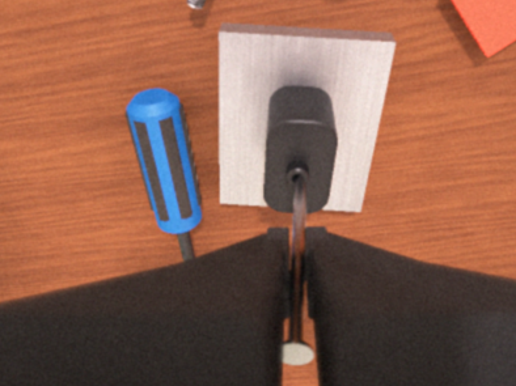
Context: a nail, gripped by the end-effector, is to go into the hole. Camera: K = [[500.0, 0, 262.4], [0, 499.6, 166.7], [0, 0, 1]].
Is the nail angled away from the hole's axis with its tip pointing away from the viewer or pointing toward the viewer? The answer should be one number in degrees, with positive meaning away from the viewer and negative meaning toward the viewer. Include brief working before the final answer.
If it were straight, the nail would be seen about 36° from end-on
It's seen about 38° from end-on
Its tail end leans 38 - 36 = 2° away from the viewer, so its tip points toward the viewer
Final answer: -2

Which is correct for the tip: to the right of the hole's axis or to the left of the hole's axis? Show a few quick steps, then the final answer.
Tip at [300, 173], hole at [297, 178]
Gap along the axis ≈ 1.3 mm
Pushed straight in, it lands at [300, 171]
Its miss has a component of 3.5 px to the right
Scale that way ≈ 3.13 px/mm
Offset = 3.5 / 3.13 = 1.1 mm
Final answer: Right

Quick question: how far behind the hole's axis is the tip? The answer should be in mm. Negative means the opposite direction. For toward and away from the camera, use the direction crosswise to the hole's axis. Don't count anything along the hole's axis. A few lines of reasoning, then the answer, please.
Tip at [300, 173], hole at [297, 178]
Gap along the axis ≈ 1.3 mm
Pushed straight in, it lands at [300, 171]
Its miss has a component of 7.5 px toward the viewer
Scale that way ≈ 2.52 px/mm
Offset = 7.5 / 2.52 = 3.0 mm
Final answer: -3.0

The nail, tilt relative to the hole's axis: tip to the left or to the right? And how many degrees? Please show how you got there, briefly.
Tip at [300, 173]
50 mm back along its center line: [296, 304]
If it were straight, that would be at [305, 299]
The difference has a component of 9.2 px to the left
At about 4.25 px/mm, that's 9.2 / 4.25 = 2.2 mm
Its tail end leans asin(2.2 / 50) = 3° that way, so its tip points to the right
Final answer: Right, 3°

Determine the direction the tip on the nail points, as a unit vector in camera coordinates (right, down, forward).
[0.08, -0.61, 0.79]

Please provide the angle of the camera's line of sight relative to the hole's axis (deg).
37°
